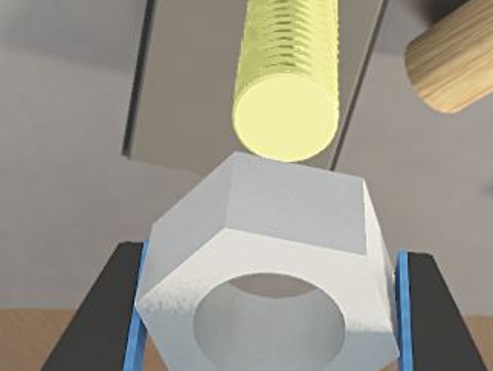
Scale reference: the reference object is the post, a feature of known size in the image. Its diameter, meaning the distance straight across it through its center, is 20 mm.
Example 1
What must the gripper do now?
It's lined up and straight, so slide it straight on.
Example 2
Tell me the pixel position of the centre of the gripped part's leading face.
(275, 247)
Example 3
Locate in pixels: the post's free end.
(284, 120)
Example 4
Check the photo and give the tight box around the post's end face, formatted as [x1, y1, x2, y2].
[235, 77, 334, 160]
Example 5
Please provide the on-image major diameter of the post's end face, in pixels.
100
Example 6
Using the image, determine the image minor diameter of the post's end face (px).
83
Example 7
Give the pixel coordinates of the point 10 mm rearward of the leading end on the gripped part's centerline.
(271, 294)
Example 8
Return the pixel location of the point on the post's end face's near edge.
(287, 77)
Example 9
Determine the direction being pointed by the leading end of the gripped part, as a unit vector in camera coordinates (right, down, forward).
[0.03, -0.54, 0.84]
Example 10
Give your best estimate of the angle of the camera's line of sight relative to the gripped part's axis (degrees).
41
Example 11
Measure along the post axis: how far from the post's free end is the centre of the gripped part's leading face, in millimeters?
35.3 mm
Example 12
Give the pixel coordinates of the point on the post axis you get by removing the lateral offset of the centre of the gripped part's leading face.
(275, 248)
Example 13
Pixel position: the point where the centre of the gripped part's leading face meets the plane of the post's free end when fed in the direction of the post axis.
(284, 119)
